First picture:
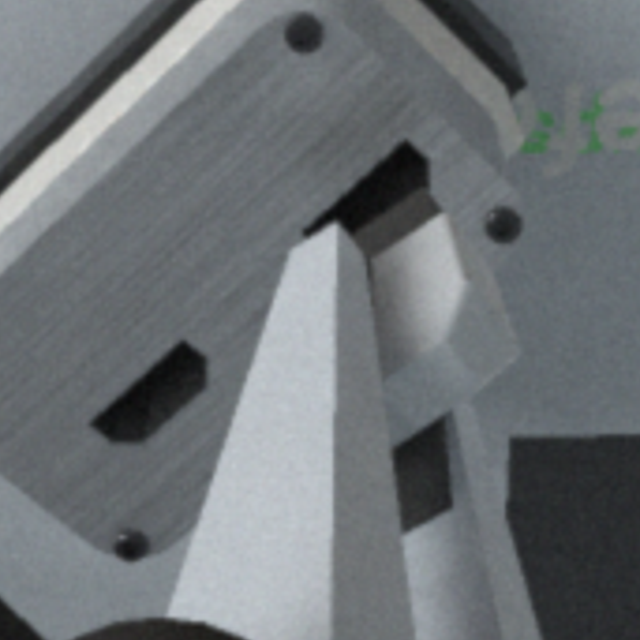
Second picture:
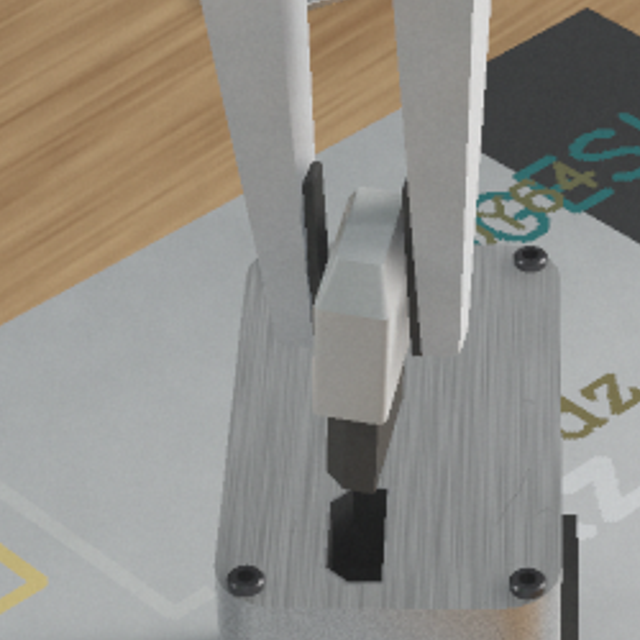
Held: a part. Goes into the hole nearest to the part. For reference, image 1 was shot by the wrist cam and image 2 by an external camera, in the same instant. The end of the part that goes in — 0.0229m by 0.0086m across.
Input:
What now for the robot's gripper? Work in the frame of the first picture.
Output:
Swing the part's back end 5° to the far side, pivoting on its leading end. Twist it 9° counterclockwise, as seen from its back end. Move the part 2.0 mm to the far side. Then slide it straight in.
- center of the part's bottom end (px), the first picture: [376, 252]
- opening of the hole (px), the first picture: [372, 204]
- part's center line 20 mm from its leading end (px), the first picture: [384, 309]
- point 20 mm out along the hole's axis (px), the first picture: [376, 261]
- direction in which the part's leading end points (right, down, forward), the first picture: [-0.05, -0.24, 0.97]
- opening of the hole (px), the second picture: [356, 534]
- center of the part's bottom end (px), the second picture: [362, 442]
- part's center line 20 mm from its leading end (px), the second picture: [366, 350]
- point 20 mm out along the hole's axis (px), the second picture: [354, 440]
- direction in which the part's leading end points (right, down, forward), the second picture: [-0.07, 0.74, 0.67]
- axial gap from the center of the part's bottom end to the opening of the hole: 20.8 mm
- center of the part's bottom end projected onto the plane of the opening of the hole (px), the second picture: [364, 540]
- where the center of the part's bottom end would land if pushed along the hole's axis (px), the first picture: [372, 192]
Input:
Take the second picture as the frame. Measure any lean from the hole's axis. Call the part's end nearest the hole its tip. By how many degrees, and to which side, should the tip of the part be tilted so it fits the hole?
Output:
2° to the right
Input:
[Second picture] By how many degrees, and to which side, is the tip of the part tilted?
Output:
2° to the left
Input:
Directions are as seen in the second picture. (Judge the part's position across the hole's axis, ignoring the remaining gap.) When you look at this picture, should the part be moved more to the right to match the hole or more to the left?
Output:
left
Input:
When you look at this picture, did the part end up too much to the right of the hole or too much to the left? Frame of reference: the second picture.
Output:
right
